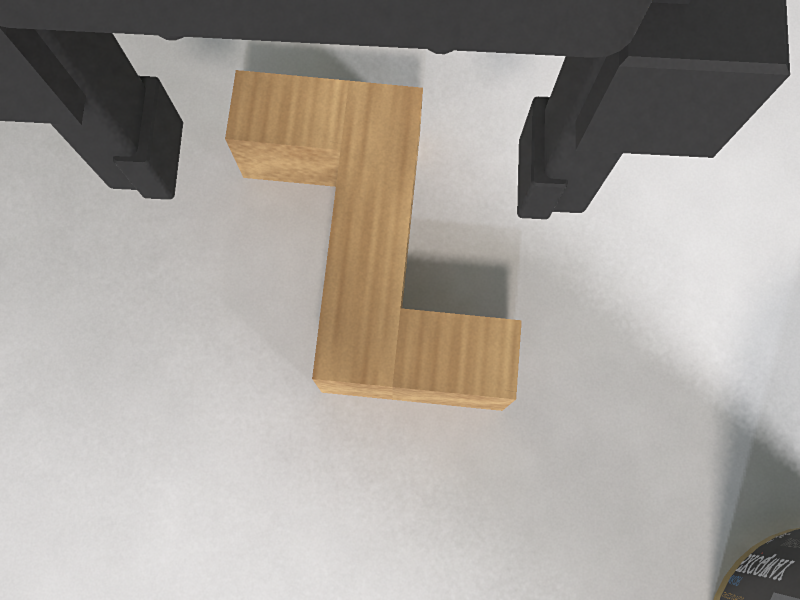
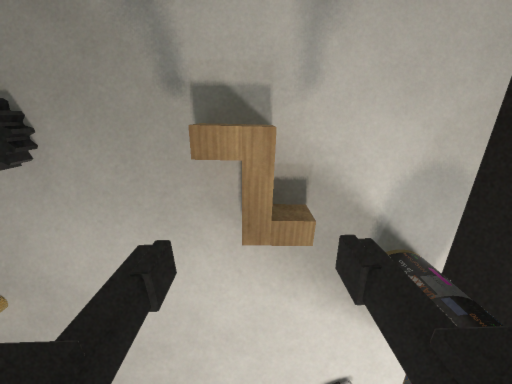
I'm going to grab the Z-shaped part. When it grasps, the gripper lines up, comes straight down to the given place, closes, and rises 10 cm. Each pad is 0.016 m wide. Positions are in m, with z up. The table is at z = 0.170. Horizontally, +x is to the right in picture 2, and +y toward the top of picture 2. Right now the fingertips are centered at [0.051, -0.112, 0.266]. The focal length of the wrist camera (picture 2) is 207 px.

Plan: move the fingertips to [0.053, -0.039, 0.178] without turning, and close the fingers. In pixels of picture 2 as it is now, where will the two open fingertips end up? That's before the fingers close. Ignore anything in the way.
[206, 98] and [307, 96]

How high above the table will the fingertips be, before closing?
0.008 m

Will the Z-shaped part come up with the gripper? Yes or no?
No

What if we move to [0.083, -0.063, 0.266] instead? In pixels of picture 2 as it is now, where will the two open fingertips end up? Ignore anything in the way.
[241, 151] and [436, 146]

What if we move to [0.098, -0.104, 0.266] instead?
[277, 241] and [442, 236]

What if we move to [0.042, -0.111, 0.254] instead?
[164, 240] and [310, 236]

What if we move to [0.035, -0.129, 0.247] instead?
[162, 261] and [292, 257]

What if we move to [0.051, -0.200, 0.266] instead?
[194, 378] and [317, 374]

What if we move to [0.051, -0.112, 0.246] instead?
[187, 233] and [323, 229]

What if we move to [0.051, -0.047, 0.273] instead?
[138, 103] and [373, 98]
